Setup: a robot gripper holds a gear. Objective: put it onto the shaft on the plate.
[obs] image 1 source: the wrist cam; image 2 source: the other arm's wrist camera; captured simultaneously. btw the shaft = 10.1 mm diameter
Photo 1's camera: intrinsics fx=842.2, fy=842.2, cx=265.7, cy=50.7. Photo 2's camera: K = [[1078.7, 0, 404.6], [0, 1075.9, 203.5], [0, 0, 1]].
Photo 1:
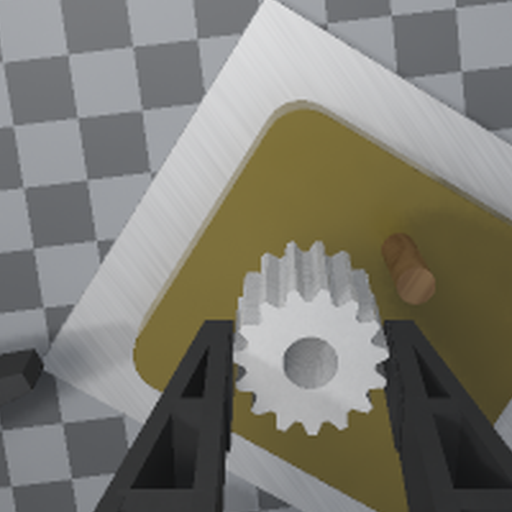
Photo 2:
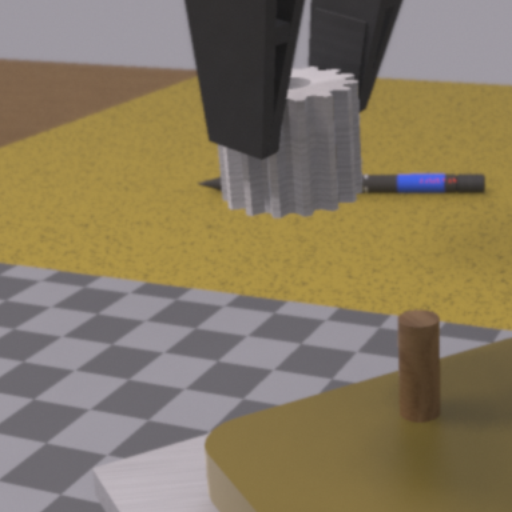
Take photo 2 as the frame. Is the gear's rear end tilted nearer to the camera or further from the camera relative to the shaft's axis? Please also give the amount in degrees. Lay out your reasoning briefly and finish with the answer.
If it were straight, the gear would be seen about 73° from end-on
It's seen about 70° from end-on
Its rear end leans 73 - 70 = 3° nearer to the camera, so its leading end points further from the camera
Answer: Nearer, 3°
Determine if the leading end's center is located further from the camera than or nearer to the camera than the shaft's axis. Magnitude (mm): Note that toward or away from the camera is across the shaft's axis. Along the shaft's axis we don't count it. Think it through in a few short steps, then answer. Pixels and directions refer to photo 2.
Photo 2: leading end at (293, 193), shaft at (418, 318)
Photo 1: leading end at (306, 306), shaft at (416, 285)
Let g be the gap along the axis, d the offset away from photo 2's camera, and s the offset to the right in photo 2
s ≈ -27.0 mm
In photo 2 it looks 26.4 mm out along the axis: 0.91 g + 0.41 d + 0.02 s = 26.4
In photo 1 it looks -22.8 mm across the axis (right is positive): 1.0 d + 0.07 s = -22.8
Solving: g = 39.0 mm, d = -20.9 mm
Answer: Nearer, 20.9 mm
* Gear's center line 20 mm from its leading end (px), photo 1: (309, 353)
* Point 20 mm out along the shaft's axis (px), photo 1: (433, 320)
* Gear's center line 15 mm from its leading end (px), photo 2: (288, 123)
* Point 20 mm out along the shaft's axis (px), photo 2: (417, 239)
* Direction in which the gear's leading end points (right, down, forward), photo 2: [0.03, 0.94, 0.35]
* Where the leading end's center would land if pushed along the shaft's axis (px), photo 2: (302, 362)
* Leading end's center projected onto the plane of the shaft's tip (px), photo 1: (295, 239)
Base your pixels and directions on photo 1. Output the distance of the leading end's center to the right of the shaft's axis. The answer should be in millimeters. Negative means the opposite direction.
-25.8
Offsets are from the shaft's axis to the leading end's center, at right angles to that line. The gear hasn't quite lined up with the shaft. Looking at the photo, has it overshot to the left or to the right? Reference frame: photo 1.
It has overshot to the left.
